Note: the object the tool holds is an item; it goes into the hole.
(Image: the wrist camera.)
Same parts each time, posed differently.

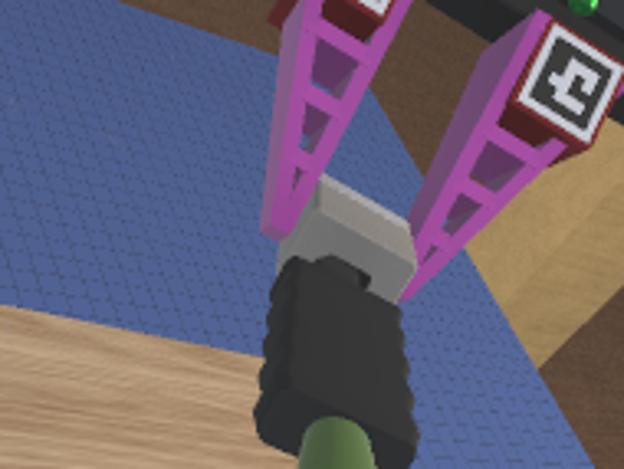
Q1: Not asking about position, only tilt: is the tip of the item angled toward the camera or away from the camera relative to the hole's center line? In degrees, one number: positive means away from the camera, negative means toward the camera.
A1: -1

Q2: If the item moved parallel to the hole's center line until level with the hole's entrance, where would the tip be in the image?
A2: (335, 266)

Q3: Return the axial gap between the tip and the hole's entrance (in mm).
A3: 1.1 mm

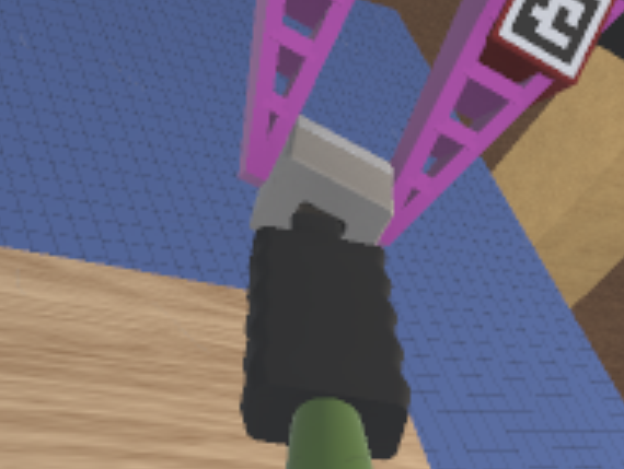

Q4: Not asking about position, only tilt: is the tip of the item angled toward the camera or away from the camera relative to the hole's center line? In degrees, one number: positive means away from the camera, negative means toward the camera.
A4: -2

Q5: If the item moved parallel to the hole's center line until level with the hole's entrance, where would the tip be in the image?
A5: (315, 212)

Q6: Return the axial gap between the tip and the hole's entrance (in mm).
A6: 3.1 mm
